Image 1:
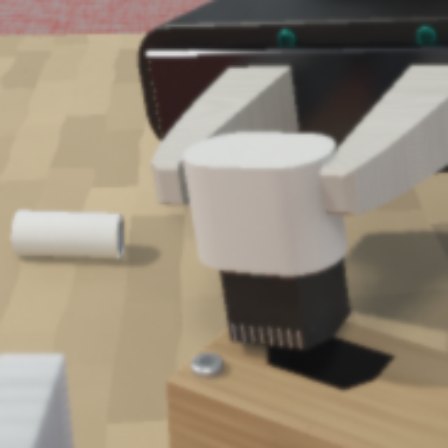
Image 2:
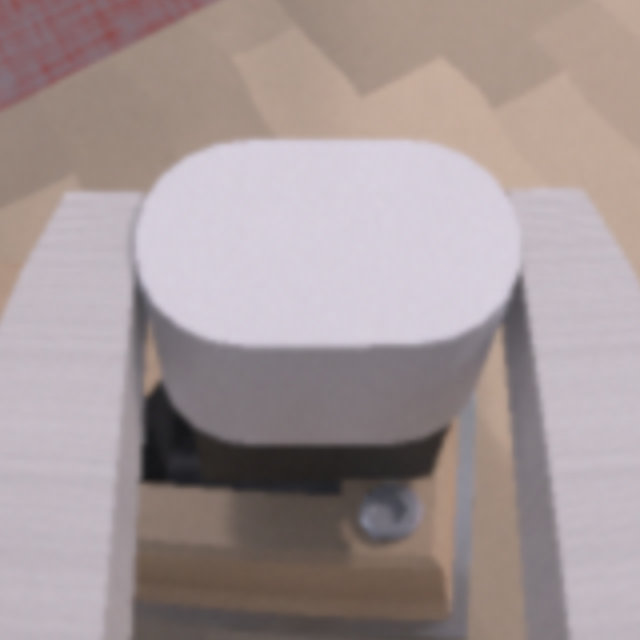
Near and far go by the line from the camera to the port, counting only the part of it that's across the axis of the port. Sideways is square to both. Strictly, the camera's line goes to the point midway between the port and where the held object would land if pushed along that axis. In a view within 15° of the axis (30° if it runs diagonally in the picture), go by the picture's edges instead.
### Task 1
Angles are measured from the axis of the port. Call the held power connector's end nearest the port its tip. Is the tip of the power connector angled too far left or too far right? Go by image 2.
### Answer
Too far left
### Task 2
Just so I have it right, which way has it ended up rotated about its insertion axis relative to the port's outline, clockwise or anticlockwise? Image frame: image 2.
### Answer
Anticlockwise
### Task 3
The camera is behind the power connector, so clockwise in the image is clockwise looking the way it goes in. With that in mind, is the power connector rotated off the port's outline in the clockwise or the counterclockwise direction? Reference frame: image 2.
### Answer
It's rotated off in the counterclockwise direction.
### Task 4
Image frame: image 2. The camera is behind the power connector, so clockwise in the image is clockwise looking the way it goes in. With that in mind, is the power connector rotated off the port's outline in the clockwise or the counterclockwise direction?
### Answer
It's rotated off in the counterclockwise direction.
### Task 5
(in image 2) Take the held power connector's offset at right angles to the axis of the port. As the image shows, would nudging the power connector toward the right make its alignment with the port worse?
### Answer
Yes
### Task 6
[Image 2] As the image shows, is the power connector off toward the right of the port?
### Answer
Yes
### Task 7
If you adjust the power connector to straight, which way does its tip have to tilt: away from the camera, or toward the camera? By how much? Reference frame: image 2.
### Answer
Toward the camera, 4 degrees
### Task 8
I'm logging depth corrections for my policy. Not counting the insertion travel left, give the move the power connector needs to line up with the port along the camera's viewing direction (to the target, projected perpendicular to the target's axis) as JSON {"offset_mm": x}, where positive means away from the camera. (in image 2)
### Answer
{"offset_mm": 4.2}
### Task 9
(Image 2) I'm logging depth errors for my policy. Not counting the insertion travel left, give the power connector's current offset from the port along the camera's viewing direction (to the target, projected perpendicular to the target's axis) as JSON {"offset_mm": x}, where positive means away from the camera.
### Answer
{"offset_mm": -4.2}
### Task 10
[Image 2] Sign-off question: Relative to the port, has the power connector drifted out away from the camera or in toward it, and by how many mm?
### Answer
In toward the camera, 4.2 mm
